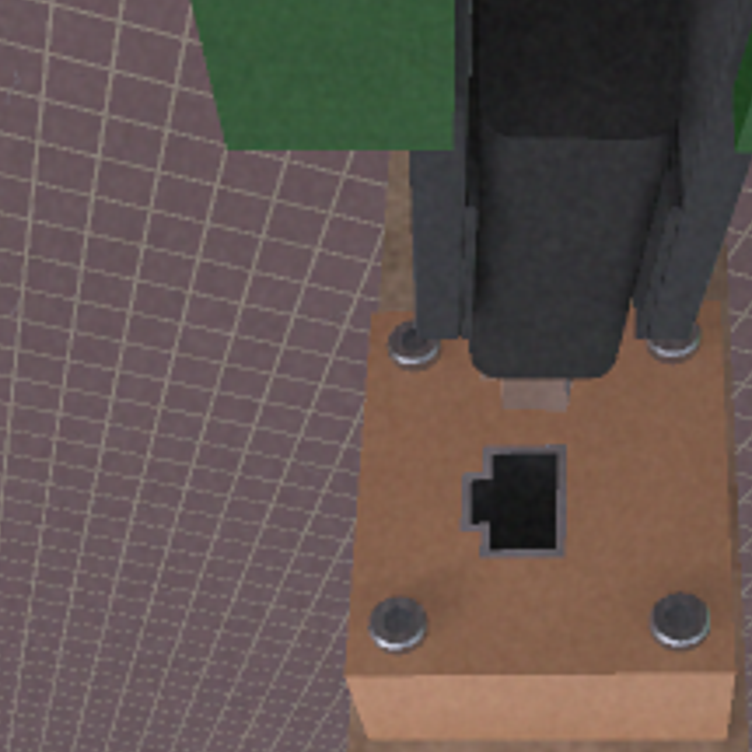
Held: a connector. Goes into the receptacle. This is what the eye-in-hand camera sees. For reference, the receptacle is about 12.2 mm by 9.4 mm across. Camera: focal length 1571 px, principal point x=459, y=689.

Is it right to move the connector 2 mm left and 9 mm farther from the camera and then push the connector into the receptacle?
No. That move goes the wrong way. Swing the connector's tail end 5.2 degrees left and 12.6 degrees farther from the camera, pivoting on its tip. Shift the connector 2 mm left and 9 mm closer to the camera. Then slide it straight in.
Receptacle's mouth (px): x=523, y=500
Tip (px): x=533, y=358
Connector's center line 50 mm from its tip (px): x=572, y=63
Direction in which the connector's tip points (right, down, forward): [-0.01, 0.22, 0.98]
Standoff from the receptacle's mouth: 13 mm
